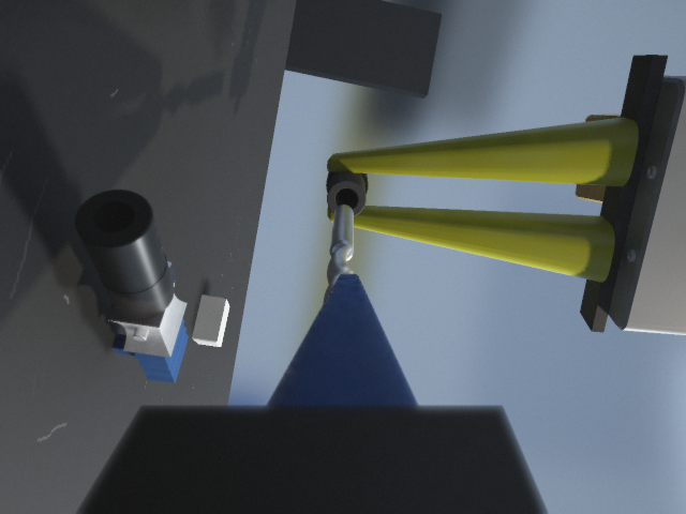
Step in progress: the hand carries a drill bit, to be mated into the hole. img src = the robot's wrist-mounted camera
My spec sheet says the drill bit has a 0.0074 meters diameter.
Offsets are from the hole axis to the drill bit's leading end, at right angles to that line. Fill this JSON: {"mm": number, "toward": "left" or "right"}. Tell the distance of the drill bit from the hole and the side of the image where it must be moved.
{"mm": 0.7, "toward": "right"}
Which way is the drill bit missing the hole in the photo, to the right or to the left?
It's missing it to the left.
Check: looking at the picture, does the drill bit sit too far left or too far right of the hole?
Too far left
